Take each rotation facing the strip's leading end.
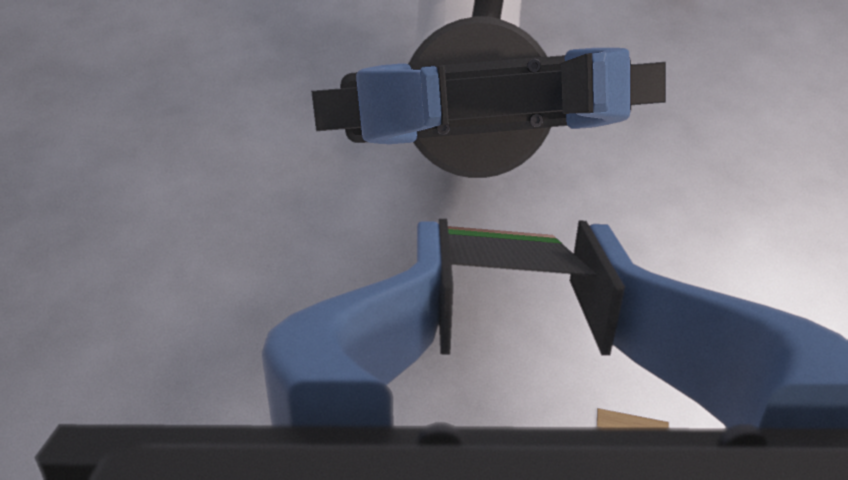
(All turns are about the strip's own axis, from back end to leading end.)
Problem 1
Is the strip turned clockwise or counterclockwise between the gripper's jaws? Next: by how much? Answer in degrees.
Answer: counterclockwise, 4 degrees
